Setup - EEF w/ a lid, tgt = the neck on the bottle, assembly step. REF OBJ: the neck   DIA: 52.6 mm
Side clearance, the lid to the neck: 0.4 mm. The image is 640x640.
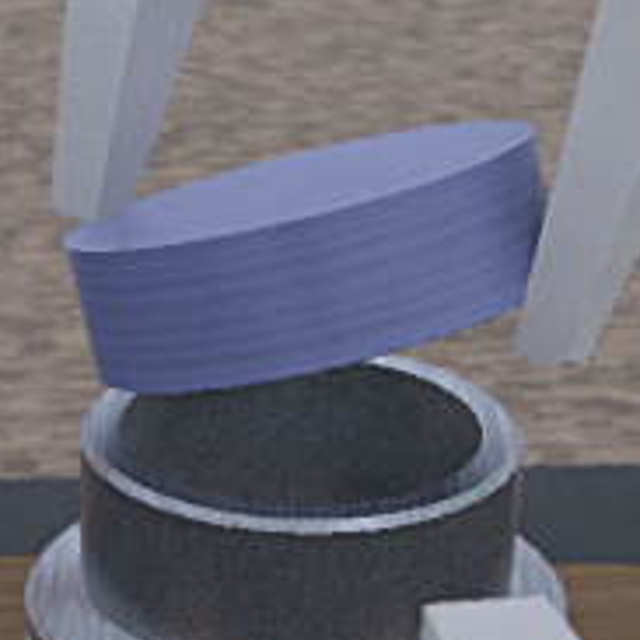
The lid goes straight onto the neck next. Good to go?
No. Swing the lid's upper end 15° right and 11° toward the camera, pivoting on its lower end. Move the lid 2.8 mm left and 5.7 mm toward the camera. Then slide it straight on.
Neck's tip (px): [300, 425]
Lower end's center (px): [327, 320]
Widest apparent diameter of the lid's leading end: 477 px
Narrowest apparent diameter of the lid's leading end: 89 px
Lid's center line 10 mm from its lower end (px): [308, 239]
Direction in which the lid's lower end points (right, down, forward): [0.24, 0.94, 0.25]
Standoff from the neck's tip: 11.2 mm
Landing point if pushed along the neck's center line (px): [324, 406]
